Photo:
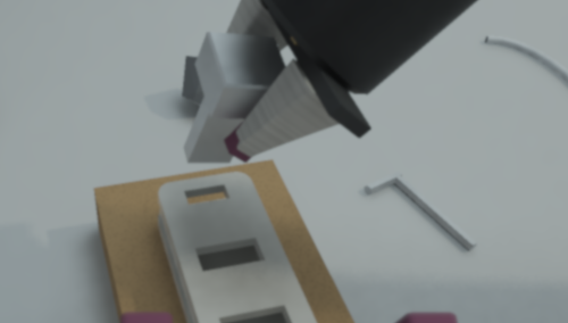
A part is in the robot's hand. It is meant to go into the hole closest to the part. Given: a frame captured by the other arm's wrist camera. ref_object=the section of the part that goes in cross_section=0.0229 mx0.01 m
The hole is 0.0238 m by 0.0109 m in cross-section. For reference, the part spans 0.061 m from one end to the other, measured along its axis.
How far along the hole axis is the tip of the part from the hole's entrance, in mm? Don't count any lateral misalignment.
33.5 mm

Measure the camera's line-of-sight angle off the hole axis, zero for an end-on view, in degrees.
44

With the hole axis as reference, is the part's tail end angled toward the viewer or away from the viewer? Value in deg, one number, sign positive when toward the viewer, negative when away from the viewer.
+4

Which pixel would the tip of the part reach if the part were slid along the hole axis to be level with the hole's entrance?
[201, 201]

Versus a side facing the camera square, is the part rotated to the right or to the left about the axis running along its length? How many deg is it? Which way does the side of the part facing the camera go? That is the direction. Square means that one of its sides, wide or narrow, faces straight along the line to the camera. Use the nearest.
32 deg right

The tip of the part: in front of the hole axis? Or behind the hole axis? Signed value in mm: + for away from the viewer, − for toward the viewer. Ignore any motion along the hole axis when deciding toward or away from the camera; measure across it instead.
-5.6

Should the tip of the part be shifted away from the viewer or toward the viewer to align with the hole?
Away

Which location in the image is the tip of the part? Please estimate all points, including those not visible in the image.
[206, 155]

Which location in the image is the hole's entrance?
[206, 194]

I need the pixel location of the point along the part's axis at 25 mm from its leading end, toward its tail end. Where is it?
[222, 120]

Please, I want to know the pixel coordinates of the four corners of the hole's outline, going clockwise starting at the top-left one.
[183, 191], [224, 184], [230, 198], [188, 205]

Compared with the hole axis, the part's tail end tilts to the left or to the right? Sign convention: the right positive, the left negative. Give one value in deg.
+14
